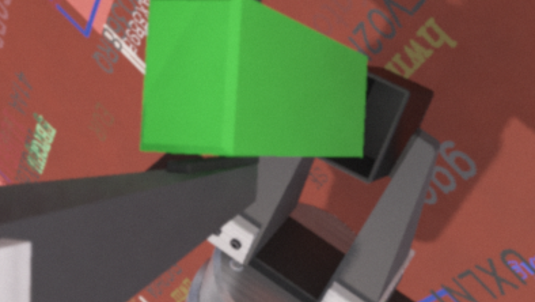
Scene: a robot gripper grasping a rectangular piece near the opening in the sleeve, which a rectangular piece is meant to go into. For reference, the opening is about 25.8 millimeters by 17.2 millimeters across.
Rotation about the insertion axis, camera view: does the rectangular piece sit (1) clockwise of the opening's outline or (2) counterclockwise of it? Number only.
2
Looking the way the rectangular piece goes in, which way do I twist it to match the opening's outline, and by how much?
Clockwise, 23°
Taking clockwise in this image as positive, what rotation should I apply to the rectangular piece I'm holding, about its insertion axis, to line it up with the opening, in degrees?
+23°
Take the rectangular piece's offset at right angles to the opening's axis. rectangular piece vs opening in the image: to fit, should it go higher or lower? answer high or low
low
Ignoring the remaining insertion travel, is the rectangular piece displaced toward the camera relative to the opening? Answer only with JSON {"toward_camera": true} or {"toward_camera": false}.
{"toward_camera": true}
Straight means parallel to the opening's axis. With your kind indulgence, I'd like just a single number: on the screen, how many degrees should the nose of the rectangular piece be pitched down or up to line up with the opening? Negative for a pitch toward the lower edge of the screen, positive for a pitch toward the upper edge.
+4°
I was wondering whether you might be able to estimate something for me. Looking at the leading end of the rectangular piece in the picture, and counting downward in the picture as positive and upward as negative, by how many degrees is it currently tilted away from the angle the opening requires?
+4°
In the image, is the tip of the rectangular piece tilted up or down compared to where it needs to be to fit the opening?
down
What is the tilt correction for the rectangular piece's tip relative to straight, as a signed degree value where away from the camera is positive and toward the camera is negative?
-3°
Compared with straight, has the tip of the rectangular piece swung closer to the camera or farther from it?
farther
